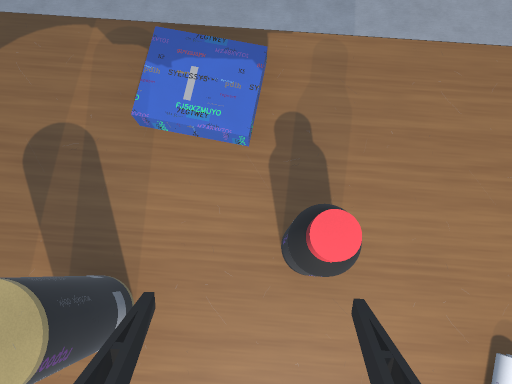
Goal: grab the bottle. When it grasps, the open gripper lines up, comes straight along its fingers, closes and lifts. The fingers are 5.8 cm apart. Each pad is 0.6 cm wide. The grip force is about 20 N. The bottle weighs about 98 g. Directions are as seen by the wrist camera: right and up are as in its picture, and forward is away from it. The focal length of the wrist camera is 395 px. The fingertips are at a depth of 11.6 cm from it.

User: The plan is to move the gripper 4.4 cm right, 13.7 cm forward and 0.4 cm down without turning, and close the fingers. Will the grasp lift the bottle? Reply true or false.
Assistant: true
